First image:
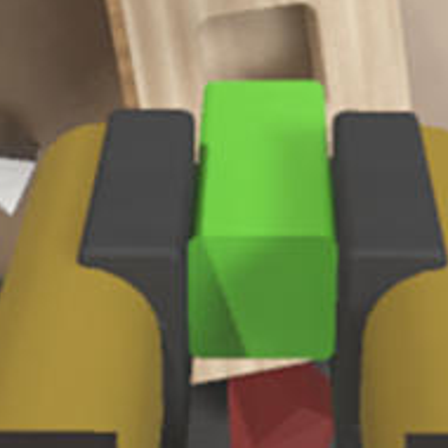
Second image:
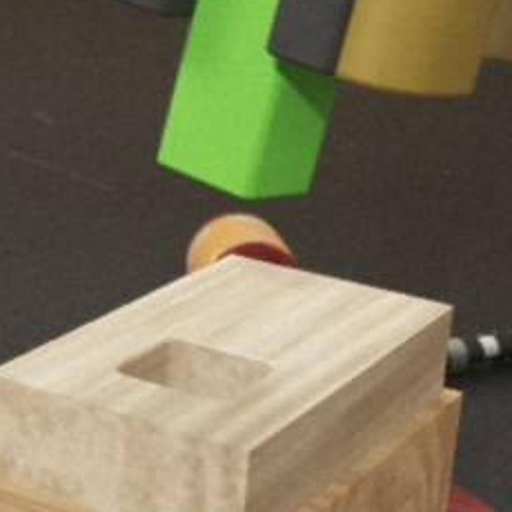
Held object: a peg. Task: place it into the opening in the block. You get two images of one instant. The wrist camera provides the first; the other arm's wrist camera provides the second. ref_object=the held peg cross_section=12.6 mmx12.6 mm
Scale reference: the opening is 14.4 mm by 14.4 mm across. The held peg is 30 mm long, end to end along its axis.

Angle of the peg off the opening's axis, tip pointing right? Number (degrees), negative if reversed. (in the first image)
9
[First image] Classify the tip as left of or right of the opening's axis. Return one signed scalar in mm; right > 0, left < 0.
-3
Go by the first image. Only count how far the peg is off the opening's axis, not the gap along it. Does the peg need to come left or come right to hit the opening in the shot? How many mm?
Right, 3 mm
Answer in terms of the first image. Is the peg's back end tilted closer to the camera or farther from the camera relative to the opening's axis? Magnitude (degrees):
4° farther
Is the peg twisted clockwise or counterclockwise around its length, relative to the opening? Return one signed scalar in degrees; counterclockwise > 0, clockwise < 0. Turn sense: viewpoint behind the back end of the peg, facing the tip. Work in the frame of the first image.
-8
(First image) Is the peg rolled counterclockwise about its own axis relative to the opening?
no
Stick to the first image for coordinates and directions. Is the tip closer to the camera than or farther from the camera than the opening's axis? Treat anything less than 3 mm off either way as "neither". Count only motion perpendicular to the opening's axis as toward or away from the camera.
neither
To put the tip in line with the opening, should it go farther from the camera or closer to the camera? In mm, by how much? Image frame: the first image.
1 mm farther
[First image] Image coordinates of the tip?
(263, 135)
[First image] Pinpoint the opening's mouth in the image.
(263, 67)
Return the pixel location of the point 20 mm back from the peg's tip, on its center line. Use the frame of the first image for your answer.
(262, 235)
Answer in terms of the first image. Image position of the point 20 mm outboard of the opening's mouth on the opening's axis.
(286, 125)
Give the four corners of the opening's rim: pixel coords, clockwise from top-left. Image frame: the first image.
(195, 21), (314, 1), (329, 112), (214, 132)
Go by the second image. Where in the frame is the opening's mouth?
(197, 367)
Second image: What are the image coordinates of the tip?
(233, 175)
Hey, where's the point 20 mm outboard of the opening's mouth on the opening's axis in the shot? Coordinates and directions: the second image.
(211, 198)
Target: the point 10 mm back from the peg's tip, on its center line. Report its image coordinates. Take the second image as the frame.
(256, 86)
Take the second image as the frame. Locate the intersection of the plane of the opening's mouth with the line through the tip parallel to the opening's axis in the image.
(216, 375)
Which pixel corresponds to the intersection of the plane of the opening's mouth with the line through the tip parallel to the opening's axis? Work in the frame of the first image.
(239, 66)
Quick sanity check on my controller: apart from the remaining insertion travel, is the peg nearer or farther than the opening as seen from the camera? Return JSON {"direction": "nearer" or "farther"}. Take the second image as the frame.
{"direction": "nearer"}
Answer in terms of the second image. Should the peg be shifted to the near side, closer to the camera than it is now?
No
